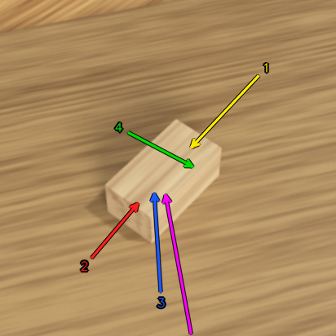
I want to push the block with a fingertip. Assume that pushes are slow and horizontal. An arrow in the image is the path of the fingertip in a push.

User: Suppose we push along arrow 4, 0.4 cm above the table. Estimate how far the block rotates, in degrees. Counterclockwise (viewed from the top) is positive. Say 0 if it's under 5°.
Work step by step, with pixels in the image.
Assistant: The push goes from (128, 132) to (192, 166).
In the image, it goes mostly right.
The center of mass is at (164, 179). Projected to the push's height, it's at (164, 187).
The push's line passes above the center of mass.
Pushing right, above the center of mass, turns it clockwise.
Answer: -45
